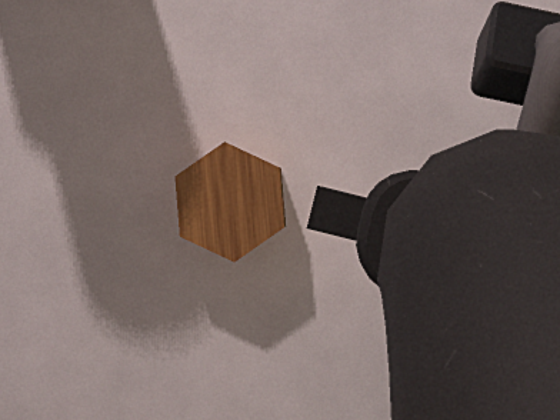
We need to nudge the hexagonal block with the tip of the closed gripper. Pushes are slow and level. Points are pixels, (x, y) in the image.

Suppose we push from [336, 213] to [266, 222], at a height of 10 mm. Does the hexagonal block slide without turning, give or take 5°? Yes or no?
No
